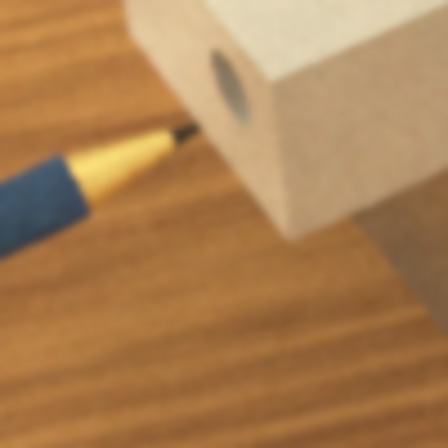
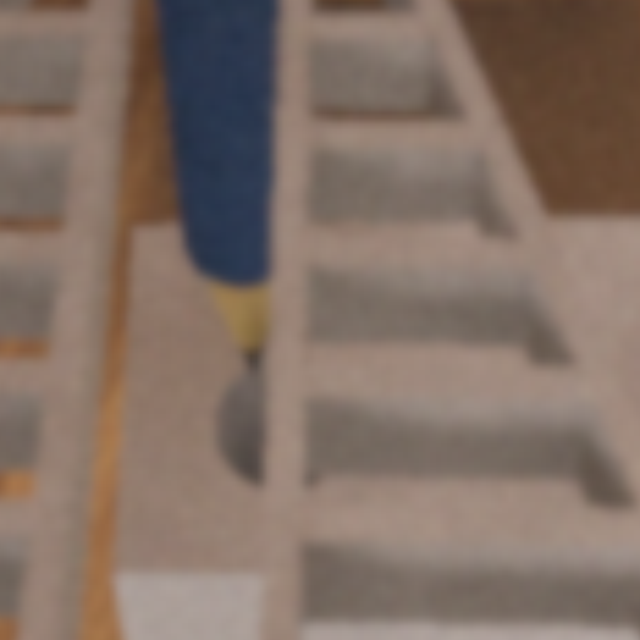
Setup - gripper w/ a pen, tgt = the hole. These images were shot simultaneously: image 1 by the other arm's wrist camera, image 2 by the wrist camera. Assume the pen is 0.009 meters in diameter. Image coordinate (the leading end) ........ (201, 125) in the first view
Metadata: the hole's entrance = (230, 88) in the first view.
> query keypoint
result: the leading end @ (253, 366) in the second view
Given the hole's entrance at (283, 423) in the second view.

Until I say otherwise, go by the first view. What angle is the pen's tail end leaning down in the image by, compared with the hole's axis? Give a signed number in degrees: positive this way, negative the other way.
1.4

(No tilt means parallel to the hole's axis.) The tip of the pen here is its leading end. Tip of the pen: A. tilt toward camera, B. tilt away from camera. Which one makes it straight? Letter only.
B

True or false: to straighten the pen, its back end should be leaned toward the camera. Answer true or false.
true

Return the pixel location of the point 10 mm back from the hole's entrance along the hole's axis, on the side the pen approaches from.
(161, 118)

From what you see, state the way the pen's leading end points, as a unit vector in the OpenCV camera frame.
[0.86, -0.44, 0.24]

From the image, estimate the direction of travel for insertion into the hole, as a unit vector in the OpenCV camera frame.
[0.87, -0.42, 0.27]

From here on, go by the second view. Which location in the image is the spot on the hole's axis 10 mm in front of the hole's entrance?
(279, 360)

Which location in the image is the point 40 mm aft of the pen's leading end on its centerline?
(228, 44)

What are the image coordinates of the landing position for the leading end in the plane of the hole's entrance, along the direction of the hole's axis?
(256, 401)

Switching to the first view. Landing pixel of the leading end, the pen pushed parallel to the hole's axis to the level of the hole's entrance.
(239, 108)

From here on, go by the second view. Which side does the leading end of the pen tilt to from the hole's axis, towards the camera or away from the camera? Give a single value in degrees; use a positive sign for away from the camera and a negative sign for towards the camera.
-2.1

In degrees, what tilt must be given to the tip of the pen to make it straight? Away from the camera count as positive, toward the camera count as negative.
+2.1°
